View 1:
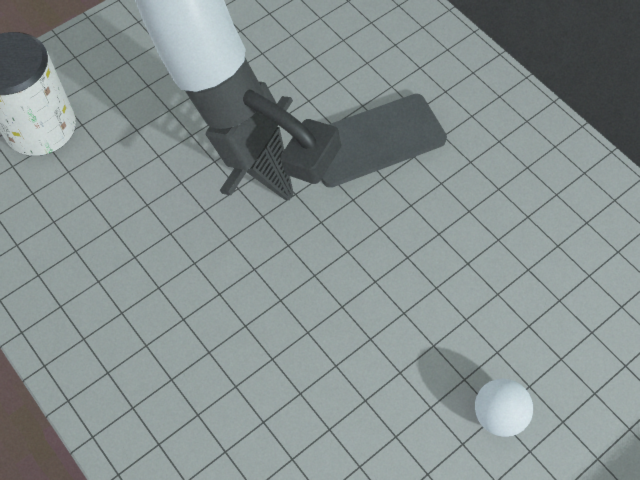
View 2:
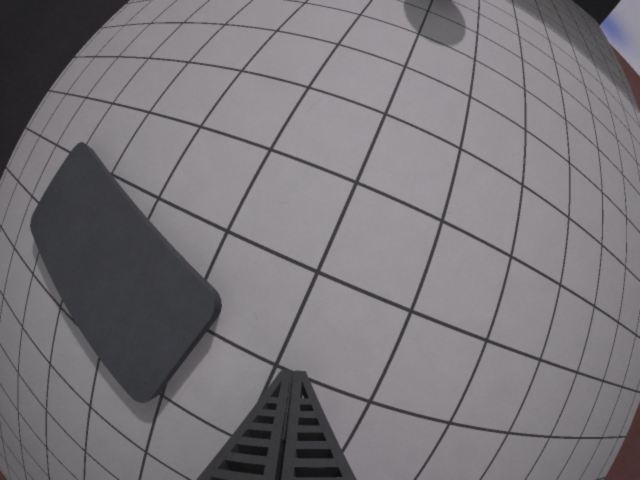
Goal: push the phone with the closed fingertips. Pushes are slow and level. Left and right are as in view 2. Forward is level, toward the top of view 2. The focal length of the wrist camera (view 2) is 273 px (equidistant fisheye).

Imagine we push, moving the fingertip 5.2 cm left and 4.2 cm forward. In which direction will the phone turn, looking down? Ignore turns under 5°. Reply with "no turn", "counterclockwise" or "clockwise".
counterclockwise
